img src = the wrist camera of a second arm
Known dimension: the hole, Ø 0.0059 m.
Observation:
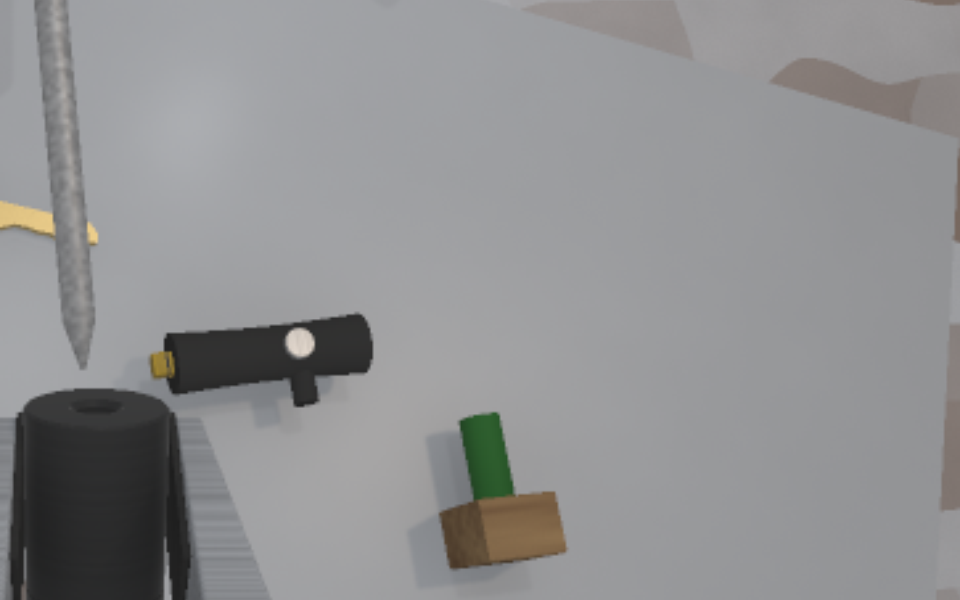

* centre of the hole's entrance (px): [96, 406]
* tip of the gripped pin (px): [83, 370]
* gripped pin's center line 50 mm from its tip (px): [53, 34]
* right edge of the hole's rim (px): [117, 406]
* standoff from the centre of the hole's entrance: 3.5 mm
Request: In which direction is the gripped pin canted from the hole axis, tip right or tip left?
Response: right
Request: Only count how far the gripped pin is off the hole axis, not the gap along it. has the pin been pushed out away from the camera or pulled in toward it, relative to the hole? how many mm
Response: pushed out away from the camera, 6.9 mm
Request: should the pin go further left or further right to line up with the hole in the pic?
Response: further right
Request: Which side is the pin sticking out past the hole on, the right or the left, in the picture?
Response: left
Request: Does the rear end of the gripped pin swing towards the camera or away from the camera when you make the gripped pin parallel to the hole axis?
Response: towards
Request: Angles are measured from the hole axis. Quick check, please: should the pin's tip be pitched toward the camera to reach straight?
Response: No
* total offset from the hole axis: 7.1 mm
